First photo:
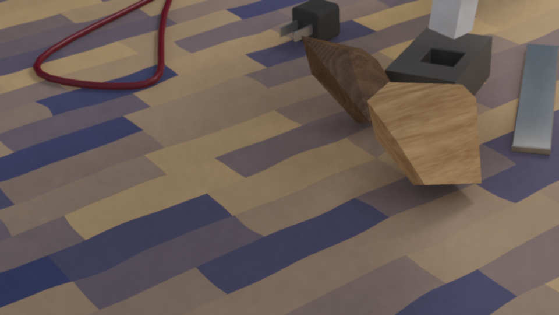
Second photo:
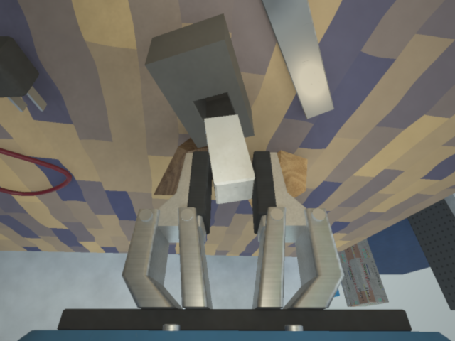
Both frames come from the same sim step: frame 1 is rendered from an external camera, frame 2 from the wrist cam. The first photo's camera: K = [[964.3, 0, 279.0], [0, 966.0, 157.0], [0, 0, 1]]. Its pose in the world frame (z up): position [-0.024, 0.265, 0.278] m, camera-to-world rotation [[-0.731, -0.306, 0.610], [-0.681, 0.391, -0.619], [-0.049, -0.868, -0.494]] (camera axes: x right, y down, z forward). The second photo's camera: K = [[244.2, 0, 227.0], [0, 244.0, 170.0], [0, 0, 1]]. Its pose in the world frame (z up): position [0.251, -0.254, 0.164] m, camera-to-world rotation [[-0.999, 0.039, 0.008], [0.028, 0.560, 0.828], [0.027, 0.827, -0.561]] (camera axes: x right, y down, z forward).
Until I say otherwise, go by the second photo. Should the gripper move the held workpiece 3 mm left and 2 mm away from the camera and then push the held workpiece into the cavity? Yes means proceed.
No. Tilt the held workpiece's back end 8° left and 3° away from the camera, pivoting on its tip. Roll it 16° counterclockwise, as seen from its back end. Then make that move, and push it straight in.

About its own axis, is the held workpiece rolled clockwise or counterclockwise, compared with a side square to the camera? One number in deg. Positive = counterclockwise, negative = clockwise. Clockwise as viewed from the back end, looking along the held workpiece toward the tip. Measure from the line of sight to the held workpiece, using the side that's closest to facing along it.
-6
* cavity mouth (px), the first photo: (441, 56)
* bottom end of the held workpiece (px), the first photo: (449, 30)
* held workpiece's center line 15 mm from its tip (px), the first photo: (454, 5)
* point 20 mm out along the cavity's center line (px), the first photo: (443, 23)
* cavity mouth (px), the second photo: (215, 110)
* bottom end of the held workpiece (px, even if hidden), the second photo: (221, 127)
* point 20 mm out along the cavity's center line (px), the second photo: (215, 136)
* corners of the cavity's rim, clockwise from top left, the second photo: (192, 102), (227, 93), (236, 118), (205, 126)
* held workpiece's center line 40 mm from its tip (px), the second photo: (234, 189)
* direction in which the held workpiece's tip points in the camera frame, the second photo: [-0.16, -0.79, 0.59]
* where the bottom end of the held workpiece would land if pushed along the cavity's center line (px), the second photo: (221, 108)
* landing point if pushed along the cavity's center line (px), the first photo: (448, 57)

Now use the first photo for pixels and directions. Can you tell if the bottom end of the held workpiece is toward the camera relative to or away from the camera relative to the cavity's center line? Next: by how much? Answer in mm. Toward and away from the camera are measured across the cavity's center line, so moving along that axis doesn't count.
0 mm

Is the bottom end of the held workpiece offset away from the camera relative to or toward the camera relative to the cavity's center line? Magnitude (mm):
0 mm
